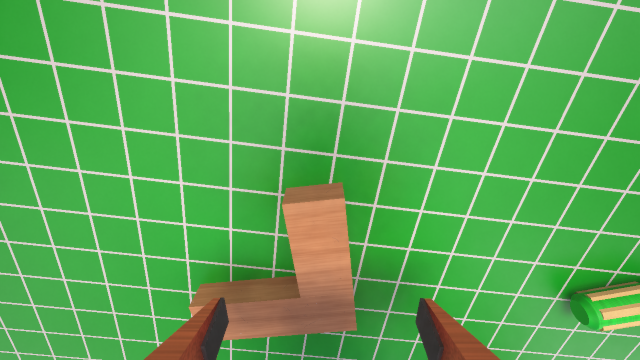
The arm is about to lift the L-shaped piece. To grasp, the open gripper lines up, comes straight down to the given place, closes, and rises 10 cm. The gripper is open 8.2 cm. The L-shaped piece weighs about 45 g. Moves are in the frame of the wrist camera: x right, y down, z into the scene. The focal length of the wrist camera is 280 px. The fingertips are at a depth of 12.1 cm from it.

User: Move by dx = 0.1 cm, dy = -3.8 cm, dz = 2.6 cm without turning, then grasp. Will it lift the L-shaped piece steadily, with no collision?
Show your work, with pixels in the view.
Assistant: Open fingertips: (244, 213) and (401, 213)
Their height above the table: 0.3 cm
Way in: clear.
The fingers overlap it by 1.4 cm from their tips.
Width at the pads: 2.9 cm
Once gripped, the pads press on it head-on.
Weight: about 45 g
Center of mass: (292, 283), 4.5 cm horizontally from the middle of where it's gripped
The pads can hold that.
Answer: Yes.

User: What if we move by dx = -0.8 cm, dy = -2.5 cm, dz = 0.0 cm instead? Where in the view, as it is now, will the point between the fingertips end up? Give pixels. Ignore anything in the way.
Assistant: (302, 252)

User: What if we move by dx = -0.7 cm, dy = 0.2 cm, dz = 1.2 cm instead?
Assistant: (306, 303)

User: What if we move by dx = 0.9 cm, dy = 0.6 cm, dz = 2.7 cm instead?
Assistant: (339, 297)

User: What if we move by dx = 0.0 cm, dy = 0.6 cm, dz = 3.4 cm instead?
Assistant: (321, 292)
